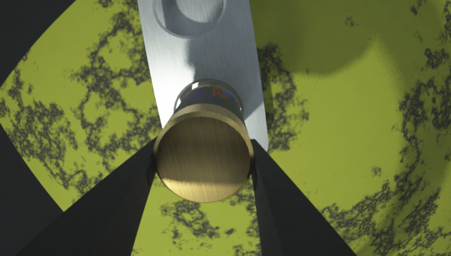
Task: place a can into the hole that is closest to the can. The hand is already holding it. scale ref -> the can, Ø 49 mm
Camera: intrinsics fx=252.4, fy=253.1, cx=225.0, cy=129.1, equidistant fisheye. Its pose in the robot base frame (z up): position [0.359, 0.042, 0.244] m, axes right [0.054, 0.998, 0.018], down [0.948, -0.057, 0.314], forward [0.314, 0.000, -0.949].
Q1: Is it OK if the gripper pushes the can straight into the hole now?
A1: Yes. It's lined up and straight, so guide it straight in.
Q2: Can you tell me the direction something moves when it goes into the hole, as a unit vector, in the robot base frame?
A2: [0.00, 0.00, -1.00]
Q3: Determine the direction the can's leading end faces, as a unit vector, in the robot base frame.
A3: [0.00, 0.00, -1.00]
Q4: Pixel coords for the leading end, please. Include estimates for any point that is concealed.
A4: (209, 114)
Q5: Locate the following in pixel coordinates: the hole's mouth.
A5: (208, 113)
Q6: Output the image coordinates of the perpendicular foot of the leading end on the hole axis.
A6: (208, 114)
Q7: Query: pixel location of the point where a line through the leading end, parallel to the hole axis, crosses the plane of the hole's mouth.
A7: (209, 113)
